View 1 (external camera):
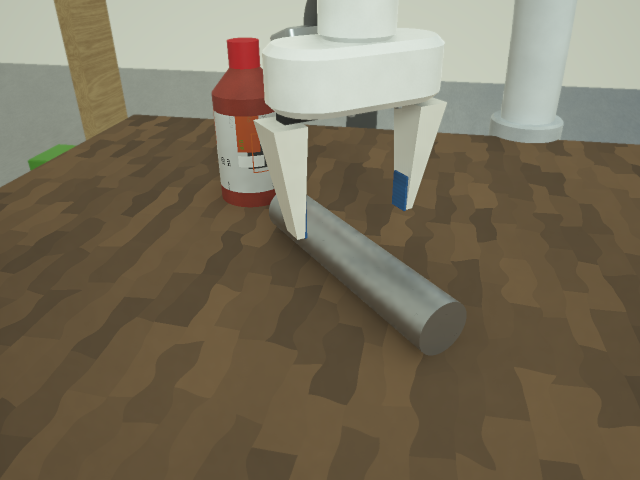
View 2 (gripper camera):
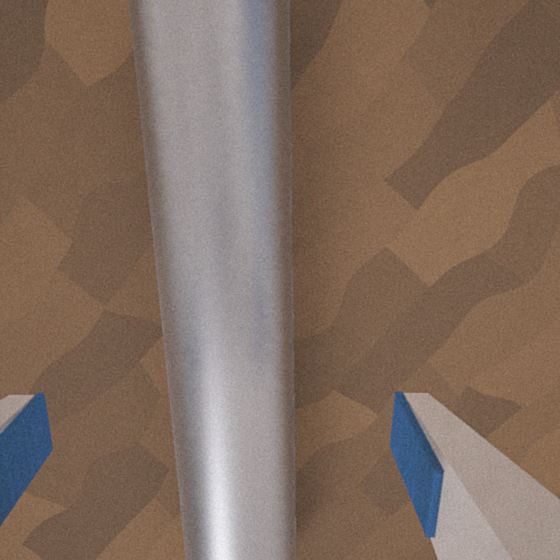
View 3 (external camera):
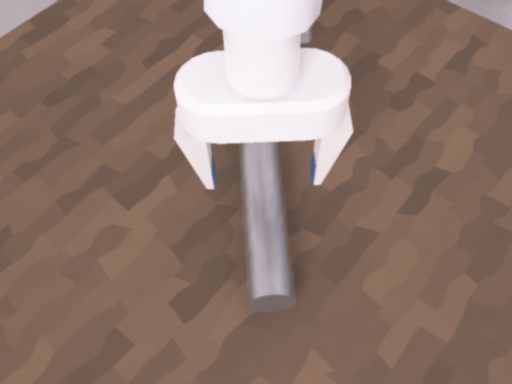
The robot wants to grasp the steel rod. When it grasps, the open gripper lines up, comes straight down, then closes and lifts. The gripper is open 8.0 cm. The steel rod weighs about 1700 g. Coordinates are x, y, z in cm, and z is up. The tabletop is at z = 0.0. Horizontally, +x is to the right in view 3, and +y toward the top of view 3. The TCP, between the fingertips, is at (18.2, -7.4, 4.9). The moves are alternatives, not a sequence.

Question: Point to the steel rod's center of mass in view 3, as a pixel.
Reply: (263, 199)

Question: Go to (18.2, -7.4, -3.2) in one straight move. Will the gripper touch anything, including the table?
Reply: Yes.

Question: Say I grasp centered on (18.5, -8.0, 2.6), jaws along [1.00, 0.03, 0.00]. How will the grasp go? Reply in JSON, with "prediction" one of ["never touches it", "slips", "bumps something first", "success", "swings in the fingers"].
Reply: {"prediction": "slips"}
